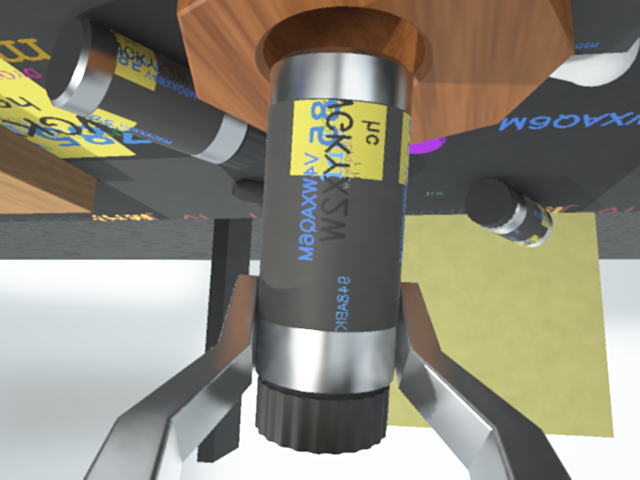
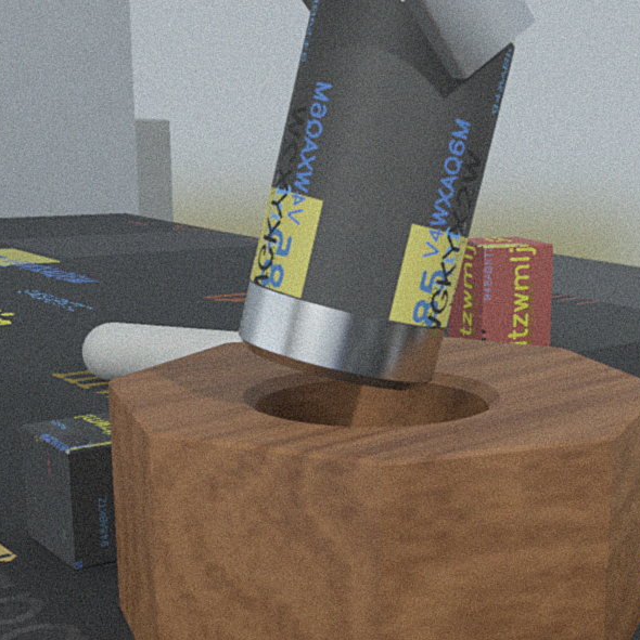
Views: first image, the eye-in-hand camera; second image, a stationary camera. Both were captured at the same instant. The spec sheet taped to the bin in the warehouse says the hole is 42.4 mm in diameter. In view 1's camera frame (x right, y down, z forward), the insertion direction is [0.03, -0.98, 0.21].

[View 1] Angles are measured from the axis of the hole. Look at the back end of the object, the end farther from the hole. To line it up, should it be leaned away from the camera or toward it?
Toward it
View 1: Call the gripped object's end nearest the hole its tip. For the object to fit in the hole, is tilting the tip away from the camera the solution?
Yes
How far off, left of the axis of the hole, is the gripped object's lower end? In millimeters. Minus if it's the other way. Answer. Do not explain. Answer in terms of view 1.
+0.2
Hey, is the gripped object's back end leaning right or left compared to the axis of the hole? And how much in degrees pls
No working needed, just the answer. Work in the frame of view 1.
left, 2°
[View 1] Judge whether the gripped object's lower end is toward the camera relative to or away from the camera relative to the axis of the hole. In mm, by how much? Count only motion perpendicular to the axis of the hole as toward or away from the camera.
toward, 7.9 mm
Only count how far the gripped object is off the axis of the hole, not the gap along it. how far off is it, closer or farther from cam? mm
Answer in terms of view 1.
closer, 7.9 mm
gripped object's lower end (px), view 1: (342, 68)
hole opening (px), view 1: (343, 64)
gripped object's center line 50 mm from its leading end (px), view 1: (330, 271)
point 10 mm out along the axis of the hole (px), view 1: (342, 99)
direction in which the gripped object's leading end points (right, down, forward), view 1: [0.06, -1.00, -0.03]
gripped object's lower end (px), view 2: (334, 366)
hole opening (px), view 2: (373, 394)
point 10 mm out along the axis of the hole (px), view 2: (373, 340)
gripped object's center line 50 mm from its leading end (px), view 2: (400, 87)
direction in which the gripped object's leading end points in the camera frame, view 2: [-0.25, 0.96, 0.13]
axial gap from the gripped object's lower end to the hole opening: 6.0 mm
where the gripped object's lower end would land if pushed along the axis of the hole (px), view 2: (334, 399)
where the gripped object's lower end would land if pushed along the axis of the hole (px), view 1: (342, 46)
